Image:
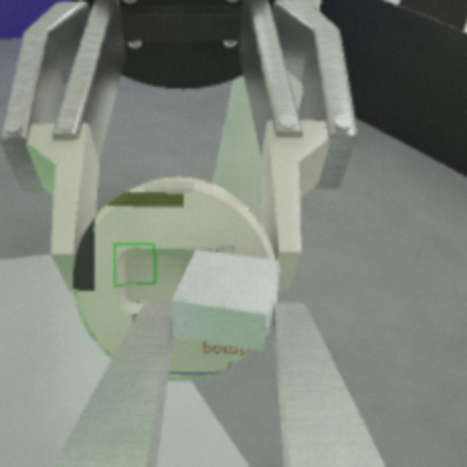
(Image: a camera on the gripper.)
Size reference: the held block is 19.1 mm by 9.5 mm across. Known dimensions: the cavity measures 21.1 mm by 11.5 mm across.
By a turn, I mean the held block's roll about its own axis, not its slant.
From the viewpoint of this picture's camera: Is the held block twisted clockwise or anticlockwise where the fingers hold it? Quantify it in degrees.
Clockwise, 3°
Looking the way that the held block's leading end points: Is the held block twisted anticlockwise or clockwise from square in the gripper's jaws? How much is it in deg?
Clockwise, 3°
